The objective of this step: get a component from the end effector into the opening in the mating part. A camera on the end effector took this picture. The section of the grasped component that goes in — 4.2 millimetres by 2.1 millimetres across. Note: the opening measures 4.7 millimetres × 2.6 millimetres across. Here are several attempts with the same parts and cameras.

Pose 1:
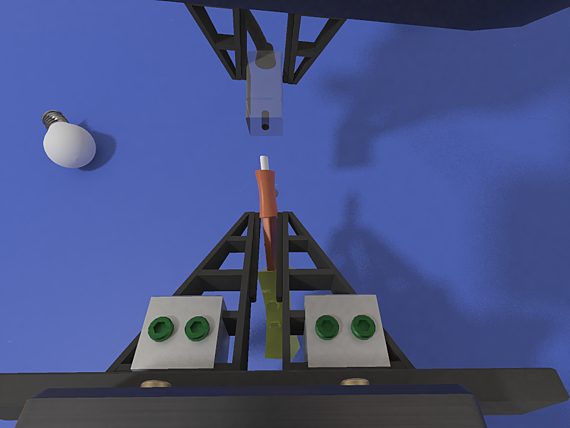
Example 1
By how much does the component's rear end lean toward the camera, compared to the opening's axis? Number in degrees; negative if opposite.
-9

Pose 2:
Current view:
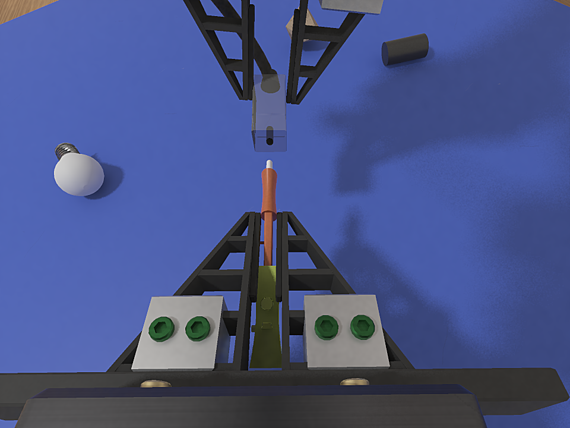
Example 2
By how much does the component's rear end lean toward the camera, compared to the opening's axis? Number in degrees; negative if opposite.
0

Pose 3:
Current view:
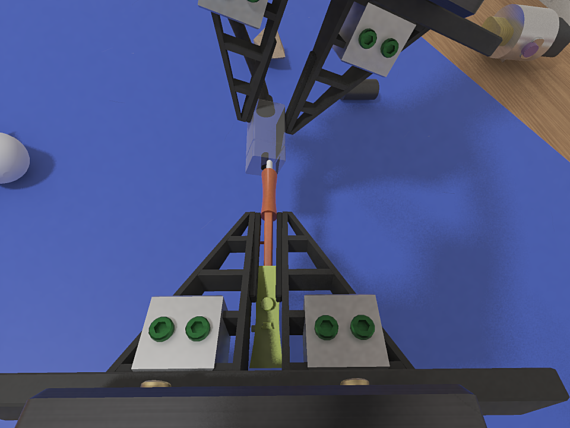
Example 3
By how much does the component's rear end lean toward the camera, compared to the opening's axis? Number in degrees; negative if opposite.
0

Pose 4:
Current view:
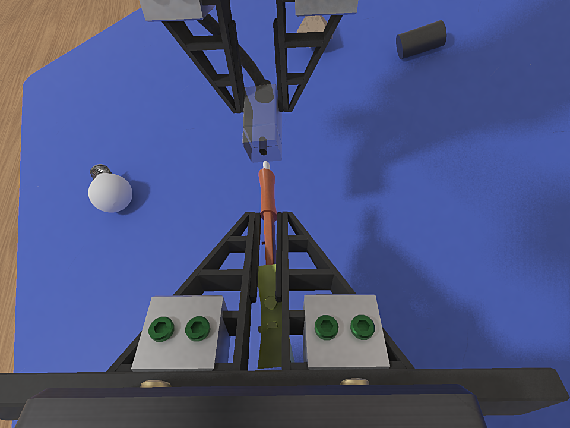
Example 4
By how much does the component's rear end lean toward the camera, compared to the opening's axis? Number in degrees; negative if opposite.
2

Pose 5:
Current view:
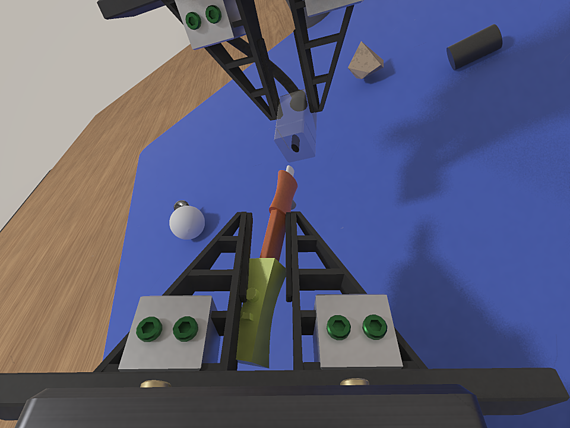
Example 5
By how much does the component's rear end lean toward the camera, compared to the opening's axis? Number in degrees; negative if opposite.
-1

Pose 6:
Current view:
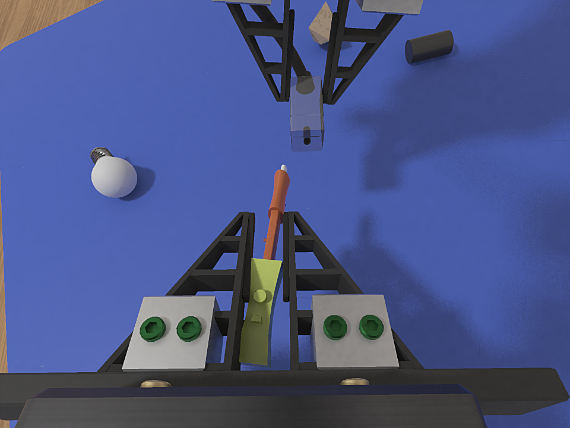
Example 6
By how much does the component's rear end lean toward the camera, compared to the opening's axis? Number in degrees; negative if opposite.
10

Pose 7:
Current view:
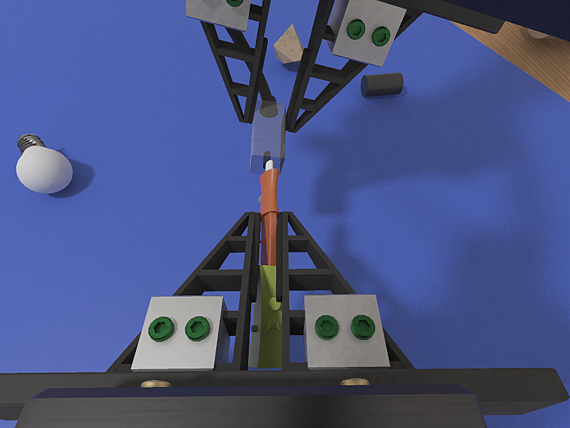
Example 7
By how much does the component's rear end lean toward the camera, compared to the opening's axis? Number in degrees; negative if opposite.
-1

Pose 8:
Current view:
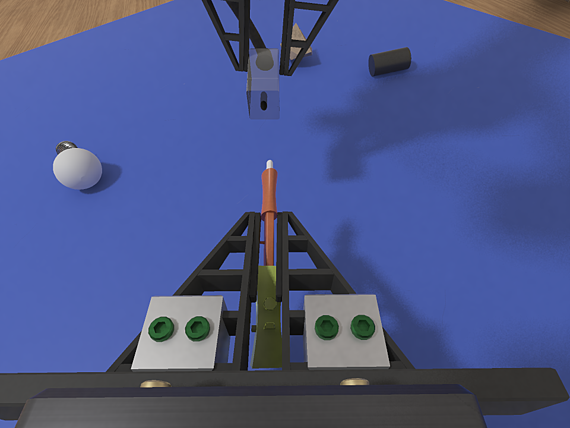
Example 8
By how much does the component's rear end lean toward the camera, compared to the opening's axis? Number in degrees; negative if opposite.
-8
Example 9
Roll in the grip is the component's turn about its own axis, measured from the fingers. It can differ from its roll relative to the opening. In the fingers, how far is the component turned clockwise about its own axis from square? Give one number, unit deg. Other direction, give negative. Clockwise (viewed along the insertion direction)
9
